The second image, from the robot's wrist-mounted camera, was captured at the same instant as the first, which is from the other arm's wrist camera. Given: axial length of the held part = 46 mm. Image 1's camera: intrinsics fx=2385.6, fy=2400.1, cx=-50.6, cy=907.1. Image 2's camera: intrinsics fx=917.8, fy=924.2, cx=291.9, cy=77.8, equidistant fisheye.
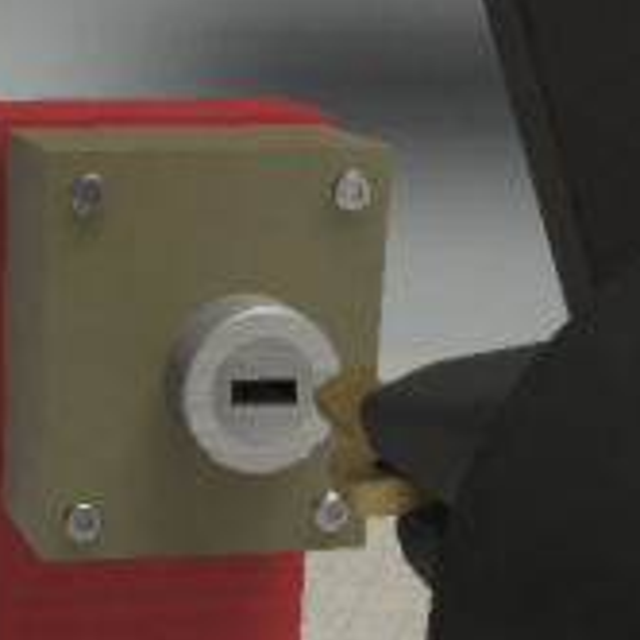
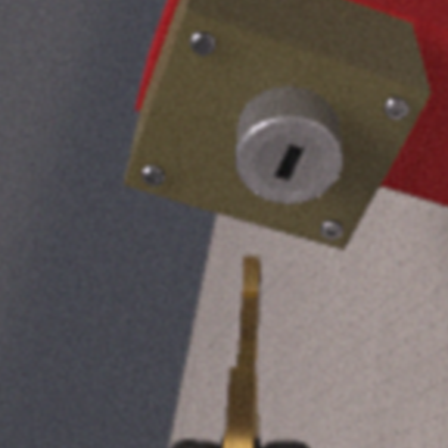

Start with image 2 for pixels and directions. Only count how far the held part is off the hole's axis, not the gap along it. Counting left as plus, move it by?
-6.6 mm
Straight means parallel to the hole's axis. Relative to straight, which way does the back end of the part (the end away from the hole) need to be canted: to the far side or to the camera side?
Camera side
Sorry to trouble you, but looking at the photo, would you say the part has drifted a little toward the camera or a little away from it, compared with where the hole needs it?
toward
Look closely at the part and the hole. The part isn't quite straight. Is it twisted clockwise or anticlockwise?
anticlockwise
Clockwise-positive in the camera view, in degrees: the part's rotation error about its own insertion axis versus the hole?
-21°
